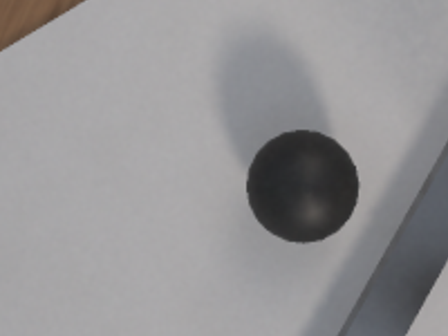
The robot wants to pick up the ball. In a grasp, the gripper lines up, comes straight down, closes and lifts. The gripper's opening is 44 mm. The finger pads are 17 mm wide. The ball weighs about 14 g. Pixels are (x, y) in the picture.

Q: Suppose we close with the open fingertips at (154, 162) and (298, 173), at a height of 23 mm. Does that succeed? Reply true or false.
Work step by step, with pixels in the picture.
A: Way in: a finger hits the ball at (308, 193).
Answer: false
